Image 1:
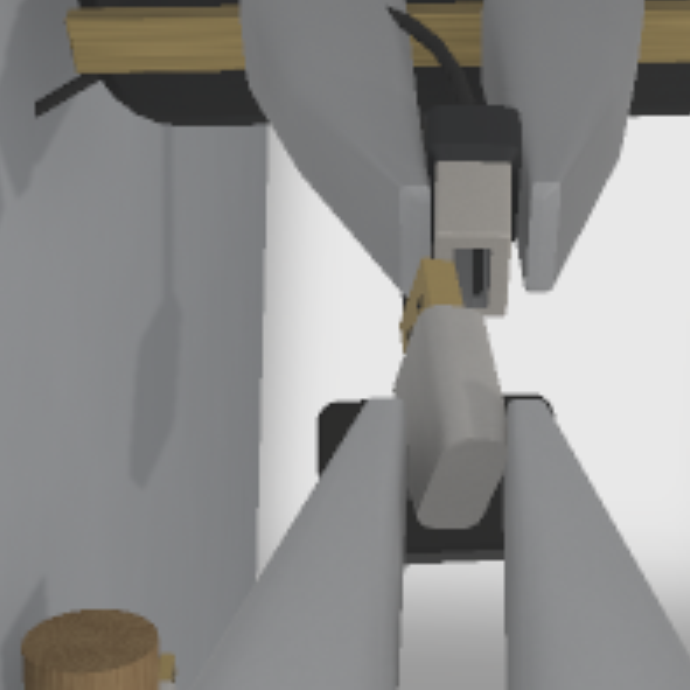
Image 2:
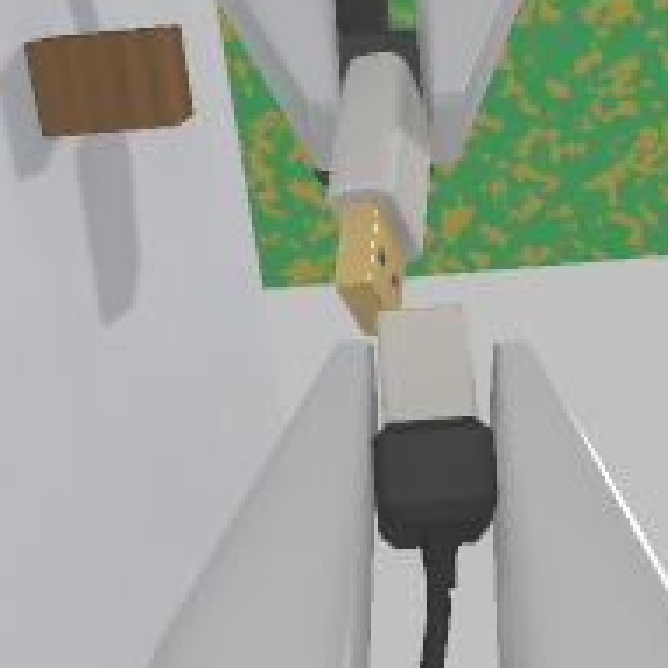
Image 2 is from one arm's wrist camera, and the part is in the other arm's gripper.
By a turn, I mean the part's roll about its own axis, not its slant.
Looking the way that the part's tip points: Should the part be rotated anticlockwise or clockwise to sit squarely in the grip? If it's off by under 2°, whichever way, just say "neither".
anticlockwise
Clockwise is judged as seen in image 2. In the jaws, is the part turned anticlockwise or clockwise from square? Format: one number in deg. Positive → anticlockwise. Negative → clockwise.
+16
